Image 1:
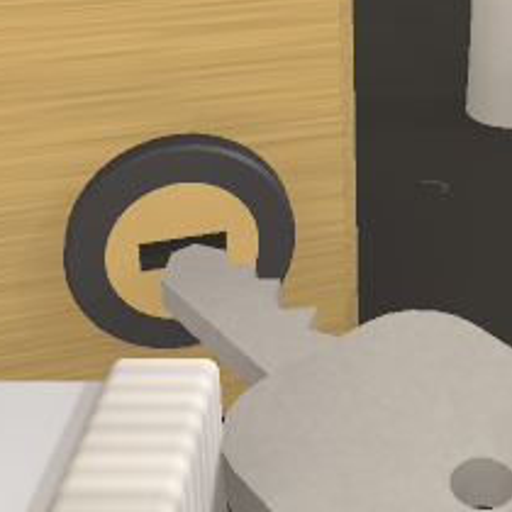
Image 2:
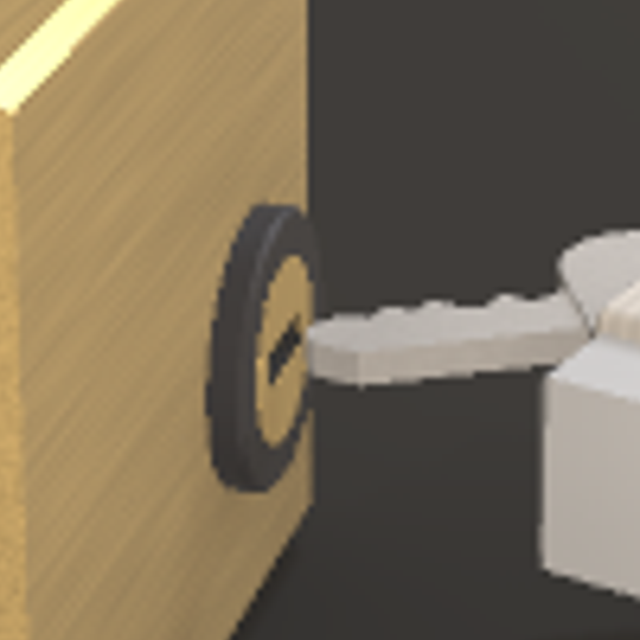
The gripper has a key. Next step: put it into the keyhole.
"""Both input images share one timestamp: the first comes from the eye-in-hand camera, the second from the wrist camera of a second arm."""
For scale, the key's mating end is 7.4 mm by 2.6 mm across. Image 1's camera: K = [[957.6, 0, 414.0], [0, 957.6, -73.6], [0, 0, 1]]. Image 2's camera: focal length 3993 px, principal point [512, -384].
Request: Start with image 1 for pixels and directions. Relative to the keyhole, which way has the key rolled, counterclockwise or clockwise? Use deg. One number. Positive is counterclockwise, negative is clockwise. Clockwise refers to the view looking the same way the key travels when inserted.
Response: 0.0
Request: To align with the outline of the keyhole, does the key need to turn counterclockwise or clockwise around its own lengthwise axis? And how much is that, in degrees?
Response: 0.0 deg
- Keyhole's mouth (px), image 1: [183, 251]
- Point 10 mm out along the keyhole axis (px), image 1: [190, 318]
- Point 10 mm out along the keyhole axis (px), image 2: [419, 364]
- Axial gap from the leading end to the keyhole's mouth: 2 mm
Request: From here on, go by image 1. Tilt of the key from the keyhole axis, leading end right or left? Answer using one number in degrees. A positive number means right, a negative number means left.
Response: -25.8
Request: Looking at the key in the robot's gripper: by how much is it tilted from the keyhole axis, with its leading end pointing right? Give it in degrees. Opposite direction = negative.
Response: -25.8
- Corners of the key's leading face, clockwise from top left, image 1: [171, 253], [194, 243], [196, 269], [173, 279]
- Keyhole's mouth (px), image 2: [283, 349]
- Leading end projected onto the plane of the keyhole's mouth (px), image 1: [183, 250]
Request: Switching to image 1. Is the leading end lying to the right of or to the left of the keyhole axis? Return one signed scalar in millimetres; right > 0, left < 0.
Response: 0
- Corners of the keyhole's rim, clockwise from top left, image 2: [298, 309], [299, 344], [268, 390], [268, 354]
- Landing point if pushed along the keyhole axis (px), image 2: [283, 348]
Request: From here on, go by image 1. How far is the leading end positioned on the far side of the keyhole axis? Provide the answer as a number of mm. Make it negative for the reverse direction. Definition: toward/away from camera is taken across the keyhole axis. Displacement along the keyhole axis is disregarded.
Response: 0
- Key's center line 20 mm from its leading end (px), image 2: [580, 321]
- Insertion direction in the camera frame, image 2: [-0.97, -0.07, 0.22]
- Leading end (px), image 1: [184, 261]
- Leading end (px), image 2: [307, 351]
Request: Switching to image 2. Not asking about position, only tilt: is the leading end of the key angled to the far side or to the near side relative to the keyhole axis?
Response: Near side
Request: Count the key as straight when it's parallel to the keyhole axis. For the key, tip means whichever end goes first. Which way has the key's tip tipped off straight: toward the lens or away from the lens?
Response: Toward the lens, by 22.9°.
